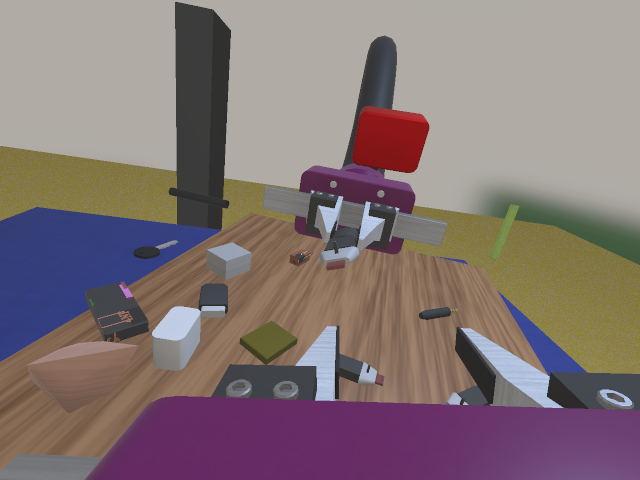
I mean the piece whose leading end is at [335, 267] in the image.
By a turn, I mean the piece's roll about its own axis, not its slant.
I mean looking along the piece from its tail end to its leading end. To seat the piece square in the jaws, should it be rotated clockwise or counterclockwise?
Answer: Counterclockwise
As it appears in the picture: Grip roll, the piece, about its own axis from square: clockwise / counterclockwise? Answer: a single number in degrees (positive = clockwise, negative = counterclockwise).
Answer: -23
